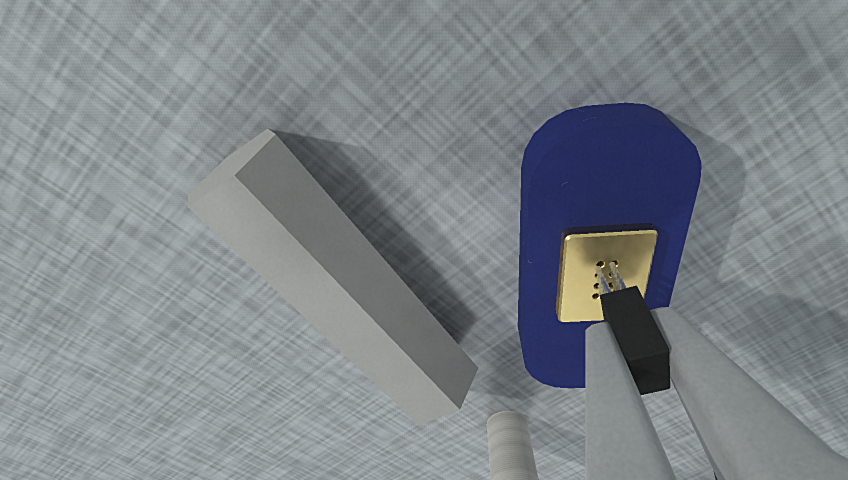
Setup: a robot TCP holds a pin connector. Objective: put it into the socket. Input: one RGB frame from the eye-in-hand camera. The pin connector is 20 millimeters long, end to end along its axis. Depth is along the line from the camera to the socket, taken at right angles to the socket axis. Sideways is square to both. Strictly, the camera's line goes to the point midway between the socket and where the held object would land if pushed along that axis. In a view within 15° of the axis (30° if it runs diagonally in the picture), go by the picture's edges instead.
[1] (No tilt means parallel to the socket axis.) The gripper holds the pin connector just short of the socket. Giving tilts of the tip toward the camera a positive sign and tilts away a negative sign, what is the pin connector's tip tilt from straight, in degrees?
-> +8°
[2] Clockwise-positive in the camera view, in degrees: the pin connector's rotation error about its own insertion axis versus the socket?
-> -14°
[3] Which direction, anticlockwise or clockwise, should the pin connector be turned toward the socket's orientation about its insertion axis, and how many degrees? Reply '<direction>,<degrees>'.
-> clockwise,14
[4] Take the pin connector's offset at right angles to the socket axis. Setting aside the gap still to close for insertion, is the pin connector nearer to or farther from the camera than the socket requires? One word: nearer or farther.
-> nearer
